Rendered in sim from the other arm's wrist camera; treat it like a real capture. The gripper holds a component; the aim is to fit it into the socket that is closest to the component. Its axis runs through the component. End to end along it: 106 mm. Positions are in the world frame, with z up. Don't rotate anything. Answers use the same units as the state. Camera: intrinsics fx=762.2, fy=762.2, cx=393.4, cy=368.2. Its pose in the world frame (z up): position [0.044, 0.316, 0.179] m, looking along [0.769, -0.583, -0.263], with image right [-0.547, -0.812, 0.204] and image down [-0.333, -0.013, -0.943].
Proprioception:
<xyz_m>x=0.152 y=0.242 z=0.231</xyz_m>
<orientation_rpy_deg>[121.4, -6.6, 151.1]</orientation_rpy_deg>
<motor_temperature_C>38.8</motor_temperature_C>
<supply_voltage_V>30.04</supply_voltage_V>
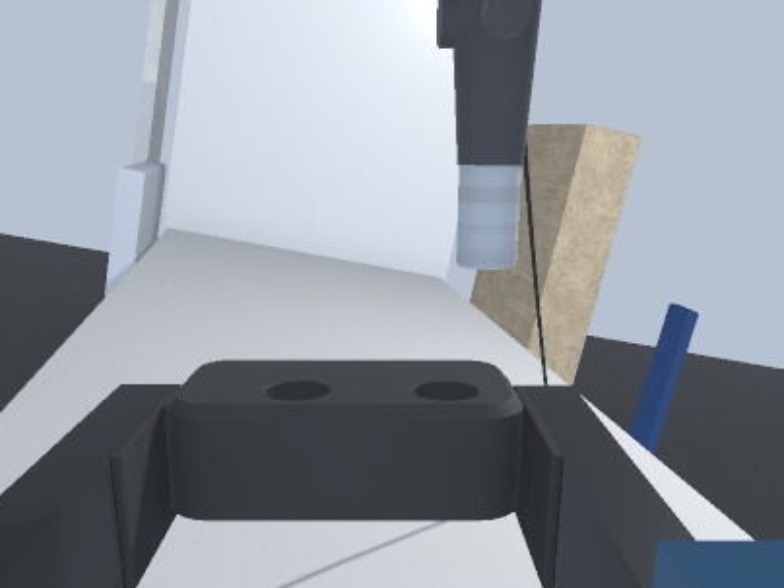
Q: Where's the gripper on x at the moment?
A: 0.152

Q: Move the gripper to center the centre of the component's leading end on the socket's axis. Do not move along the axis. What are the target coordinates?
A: x=0.154 y=0.248 z=0.230
